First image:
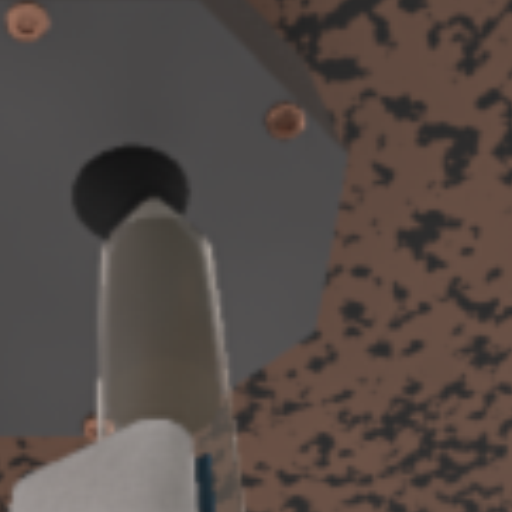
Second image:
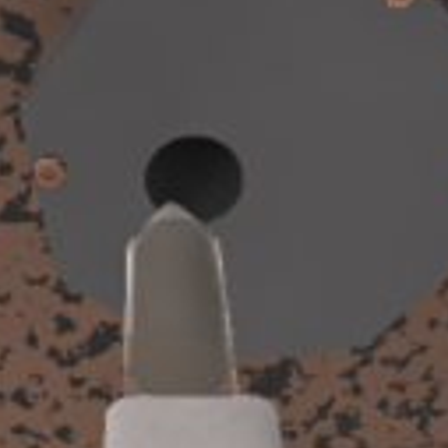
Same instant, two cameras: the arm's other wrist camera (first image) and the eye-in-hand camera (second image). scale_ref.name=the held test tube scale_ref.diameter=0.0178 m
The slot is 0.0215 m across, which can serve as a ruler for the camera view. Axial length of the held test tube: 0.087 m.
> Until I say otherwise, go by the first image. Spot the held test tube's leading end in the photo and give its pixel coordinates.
x=153, y=210
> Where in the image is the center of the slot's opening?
x=130, y=195
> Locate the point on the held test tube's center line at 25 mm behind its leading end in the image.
x=158, y=296
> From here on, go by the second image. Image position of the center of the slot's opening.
x=194, y=180
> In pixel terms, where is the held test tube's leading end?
x=171, y=212
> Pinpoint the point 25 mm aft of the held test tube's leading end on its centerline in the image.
x=175, y=285
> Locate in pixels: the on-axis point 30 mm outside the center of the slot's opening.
x=199, y=254
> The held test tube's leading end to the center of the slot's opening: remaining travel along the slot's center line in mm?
11.2 mm
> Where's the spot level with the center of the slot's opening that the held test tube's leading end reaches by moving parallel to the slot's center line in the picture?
x=170, y=187
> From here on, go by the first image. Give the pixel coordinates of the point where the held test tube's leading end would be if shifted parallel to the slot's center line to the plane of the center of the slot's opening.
x=148, y=175
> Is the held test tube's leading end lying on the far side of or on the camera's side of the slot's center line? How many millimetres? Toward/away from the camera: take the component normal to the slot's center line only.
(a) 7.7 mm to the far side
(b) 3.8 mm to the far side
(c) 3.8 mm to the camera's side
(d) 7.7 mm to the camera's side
c
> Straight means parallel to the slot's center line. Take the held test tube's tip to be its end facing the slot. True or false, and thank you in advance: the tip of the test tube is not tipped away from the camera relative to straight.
False
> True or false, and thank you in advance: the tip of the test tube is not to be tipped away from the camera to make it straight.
True
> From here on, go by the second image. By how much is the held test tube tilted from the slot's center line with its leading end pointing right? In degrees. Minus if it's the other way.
-1
